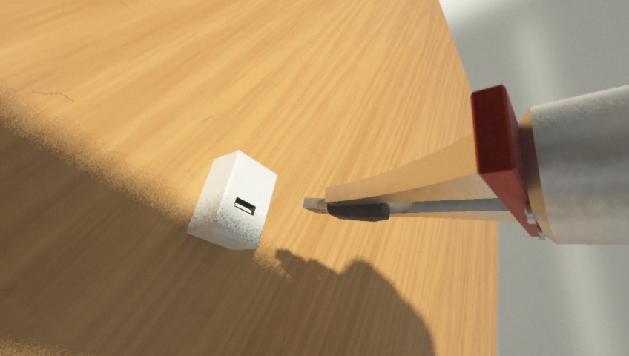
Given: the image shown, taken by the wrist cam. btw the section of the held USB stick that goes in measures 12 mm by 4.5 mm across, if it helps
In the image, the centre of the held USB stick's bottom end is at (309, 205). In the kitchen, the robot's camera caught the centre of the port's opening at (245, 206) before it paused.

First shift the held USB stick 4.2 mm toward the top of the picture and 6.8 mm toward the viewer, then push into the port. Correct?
No. Swing the held USB stick's tail end 11° toward the top of the picture and 11° toward the viewer, pivoting on its tip. Turn it 12° clockwise, as seen from its tail end. Then make that move, and push it straight in.
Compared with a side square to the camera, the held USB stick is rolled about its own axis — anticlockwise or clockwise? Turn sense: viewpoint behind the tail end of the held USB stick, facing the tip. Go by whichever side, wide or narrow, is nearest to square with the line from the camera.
clockwise
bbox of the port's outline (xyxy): [233, 196, 256, 216]
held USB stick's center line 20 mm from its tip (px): (353, 208)
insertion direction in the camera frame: [-0.76, 0.17, 0.63]
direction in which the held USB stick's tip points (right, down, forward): [-0.88, -0.02, 0.47]
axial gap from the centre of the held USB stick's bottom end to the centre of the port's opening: 35.3 mm
